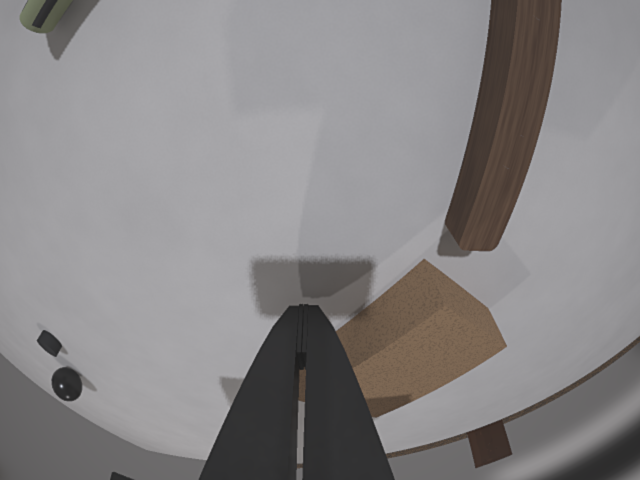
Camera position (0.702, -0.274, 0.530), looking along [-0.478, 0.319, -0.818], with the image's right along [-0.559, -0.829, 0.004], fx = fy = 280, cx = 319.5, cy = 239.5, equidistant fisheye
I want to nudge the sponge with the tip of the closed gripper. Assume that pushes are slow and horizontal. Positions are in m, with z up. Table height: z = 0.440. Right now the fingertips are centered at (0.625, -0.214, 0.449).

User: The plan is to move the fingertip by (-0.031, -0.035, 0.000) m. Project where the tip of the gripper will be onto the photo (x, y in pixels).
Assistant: (402, 318)

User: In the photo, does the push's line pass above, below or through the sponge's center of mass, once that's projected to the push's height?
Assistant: Above it

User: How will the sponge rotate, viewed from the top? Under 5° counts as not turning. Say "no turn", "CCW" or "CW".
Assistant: CW

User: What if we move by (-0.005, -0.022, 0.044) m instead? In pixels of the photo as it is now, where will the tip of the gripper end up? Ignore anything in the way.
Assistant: (364, 395)

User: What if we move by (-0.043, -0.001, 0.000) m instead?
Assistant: (353, 353)
